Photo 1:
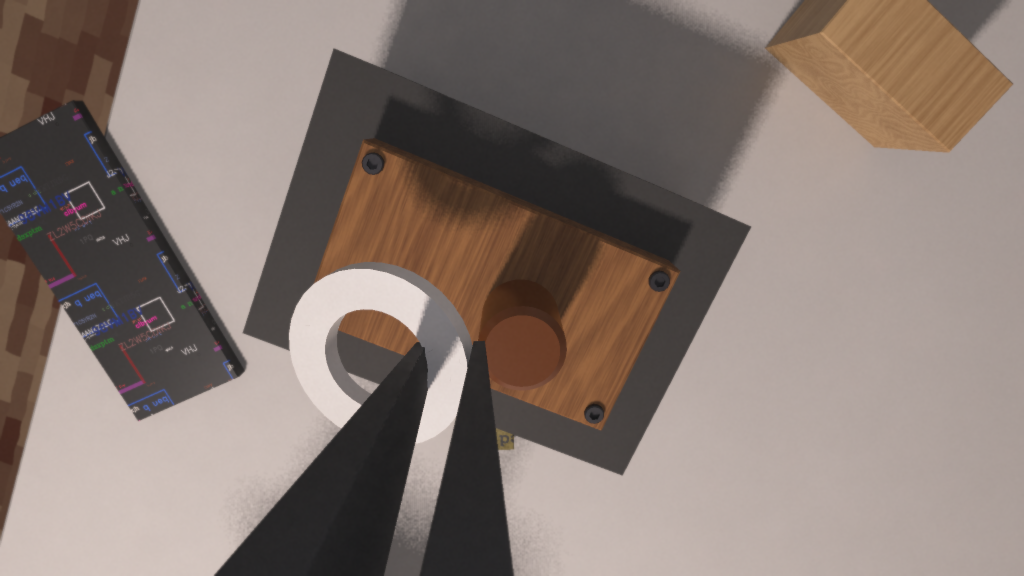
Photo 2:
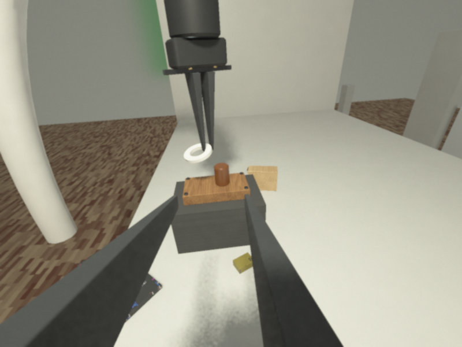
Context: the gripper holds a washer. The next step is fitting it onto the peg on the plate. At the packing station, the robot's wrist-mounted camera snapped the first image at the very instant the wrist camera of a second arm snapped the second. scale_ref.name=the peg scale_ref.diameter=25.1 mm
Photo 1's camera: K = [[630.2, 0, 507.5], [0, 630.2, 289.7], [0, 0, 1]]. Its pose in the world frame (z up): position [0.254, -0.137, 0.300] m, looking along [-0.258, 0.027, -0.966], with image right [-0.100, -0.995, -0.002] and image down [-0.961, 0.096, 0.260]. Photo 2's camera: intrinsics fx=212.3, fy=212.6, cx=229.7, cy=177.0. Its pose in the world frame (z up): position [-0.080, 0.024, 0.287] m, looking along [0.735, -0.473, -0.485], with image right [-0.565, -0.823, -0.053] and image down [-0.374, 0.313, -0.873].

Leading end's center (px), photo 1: (385, 351)
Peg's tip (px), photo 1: (522, 351)
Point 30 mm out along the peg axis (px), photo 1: (524, 397)
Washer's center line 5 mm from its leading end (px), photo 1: (376, 361)
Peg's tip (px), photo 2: (221, 165)
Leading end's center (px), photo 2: (198, 154)
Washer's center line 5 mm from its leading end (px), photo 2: (197, 151)
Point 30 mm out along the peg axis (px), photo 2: (219, 148)
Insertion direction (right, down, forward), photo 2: [0.05, 0.87, 0.49]
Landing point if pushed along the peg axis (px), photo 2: (200, 168)
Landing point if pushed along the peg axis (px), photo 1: (402, 319)
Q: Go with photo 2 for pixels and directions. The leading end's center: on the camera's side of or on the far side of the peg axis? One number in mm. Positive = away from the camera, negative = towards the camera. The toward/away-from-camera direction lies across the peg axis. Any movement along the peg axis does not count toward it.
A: -3.3
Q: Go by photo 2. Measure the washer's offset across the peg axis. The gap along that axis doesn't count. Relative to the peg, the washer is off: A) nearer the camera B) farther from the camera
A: A
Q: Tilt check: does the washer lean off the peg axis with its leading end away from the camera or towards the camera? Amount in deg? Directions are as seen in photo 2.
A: 10.5° away
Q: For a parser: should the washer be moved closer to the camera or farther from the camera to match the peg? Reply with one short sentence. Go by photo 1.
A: It should be moved farther from the camera.
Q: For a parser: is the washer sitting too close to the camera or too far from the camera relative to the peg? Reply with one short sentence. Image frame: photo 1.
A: It is too close to the camera.
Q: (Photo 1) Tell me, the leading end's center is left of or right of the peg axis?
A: Left
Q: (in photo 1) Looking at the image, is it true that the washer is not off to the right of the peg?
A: Yes
